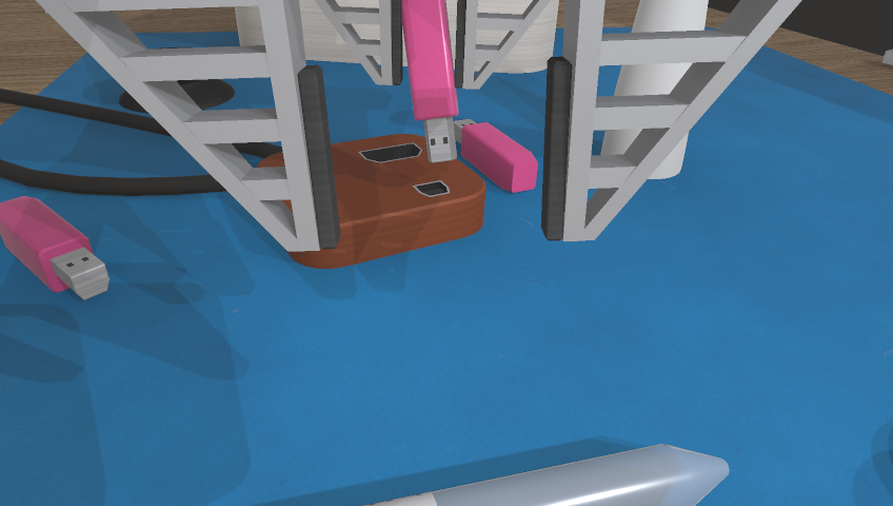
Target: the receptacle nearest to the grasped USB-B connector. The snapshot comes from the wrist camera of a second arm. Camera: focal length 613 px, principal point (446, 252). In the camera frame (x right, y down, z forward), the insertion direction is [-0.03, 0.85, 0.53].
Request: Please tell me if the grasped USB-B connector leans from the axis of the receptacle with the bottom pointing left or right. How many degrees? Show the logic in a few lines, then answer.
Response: Bottom at (442, 160)
30 mm back along its center line: (429, 51)
If it were straight, that would be at (445, 53)
The difference has a component of 16.6 px left
At about 3.74 px/mm, that's 16.6 / 3.74 = 4.4 mm
Its tail end leans asin(4.4 / 30) = 8° that way, so its bottom points right
Final answer: right, 8 degrees

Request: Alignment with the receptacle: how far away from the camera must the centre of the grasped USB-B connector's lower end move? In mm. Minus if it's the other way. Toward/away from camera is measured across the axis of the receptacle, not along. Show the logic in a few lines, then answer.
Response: Bottom at (442, 160), receptacle at (433, 189)
Gap along the axis ≈ 9.9 mm
Pushed straight in, it lands at (441, 191)
Its miss has a component of 2.6 px towards the camera
Scale that way ≈ 1.49 px/mm
Offset = 2.6 / 1.49 = 1.7 mm
Final answer: 1.7

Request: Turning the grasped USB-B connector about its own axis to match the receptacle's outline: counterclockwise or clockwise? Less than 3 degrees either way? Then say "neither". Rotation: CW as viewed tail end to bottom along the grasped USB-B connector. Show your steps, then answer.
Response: Across its bottom, its midline runs from (428, 162) to (456, 158)
Matched to the receptacle, that would run from (430, 162) to (455, 158)
So it's rolled about 31° clockwise
Final answer: counterclockwise

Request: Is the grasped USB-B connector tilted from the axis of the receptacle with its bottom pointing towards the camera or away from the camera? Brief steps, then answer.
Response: If it were straight, the grasped USB-B connector would be seen about 67° from end-on
It's seen about 85° from end-on
Its tail end leans 85 - 67 = 18° away from the camera, so its bottom points towards the camera
Final answer: towards

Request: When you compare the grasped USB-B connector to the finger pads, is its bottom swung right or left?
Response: right
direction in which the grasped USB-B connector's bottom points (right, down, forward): [0.12, 0.97, 0.23]
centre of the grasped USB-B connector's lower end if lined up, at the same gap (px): (433, 157)
